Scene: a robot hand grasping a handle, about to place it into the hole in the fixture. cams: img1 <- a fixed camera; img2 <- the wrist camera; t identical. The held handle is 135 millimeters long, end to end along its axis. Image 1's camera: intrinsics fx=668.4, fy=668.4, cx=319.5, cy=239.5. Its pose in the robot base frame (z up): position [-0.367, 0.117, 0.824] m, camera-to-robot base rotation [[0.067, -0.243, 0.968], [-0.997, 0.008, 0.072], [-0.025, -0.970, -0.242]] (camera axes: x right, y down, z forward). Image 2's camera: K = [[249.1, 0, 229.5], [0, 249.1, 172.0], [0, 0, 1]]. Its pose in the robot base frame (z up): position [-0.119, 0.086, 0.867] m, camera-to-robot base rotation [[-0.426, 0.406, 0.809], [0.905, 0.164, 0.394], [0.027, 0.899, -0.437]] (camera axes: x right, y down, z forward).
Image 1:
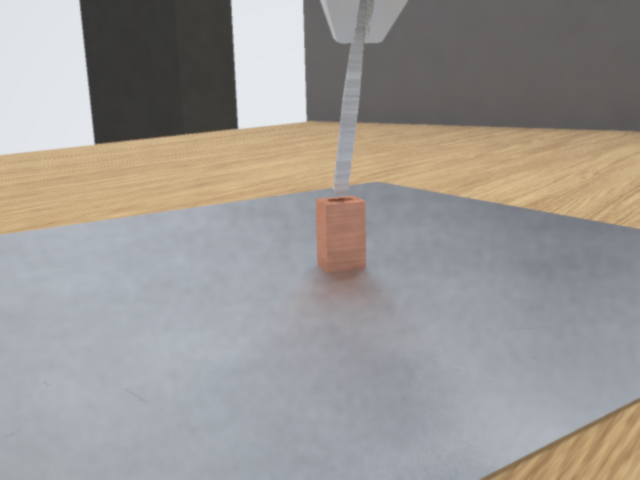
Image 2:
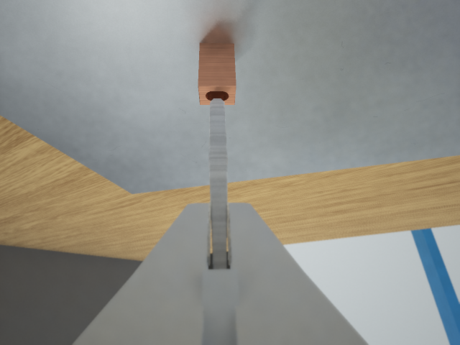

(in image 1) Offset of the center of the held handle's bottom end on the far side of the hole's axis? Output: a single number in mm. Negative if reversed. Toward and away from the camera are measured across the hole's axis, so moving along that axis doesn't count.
0
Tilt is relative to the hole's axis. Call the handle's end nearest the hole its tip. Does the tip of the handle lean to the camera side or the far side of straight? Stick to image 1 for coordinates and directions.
It leans to the far side, by 19.0°.
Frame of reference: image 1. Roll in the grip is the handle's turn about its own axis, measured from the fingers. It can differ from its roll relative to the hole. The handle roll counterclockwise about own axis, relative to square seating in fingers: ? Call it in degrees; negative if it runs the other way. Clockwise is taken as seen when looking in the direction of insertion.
0.0
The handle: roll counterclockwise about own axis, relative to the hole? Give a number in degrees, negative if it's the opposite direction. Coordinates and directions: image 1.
0.0
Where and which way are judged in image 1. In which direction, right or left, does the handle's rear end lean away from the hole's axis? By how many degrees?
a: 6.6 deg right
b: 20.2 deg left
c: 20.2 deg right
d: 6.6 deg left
a
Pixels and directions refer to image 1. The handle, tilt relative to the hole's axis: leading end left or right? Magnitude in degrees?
6.6 deg left
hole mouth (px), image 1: x=340, y=199
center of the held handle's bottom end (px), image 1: x=340, y=194
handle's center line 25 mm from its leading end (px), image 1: x=344, y=152
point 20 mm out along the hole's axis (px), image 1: x=339, y=162
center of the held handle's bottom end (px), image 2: x=217, y=99
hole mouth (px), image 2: x=217, y=96
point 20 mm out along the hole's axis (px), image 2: x=217, y=122
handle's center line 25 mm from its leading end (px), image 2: x=217, y=121
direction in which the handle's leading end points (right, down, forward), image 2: [-0.04, -0.69, 0.72]
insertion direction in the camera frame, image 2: [-0.03, -0.90, 0.44]
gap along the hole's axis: 3 mm
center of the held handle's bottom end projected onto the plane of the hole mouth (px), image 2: x=217, y=96
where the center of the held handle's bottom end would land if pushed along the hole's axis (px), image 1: x=340, y=199
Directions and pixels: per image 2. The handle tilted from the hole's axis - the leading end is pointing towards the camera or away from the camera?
away
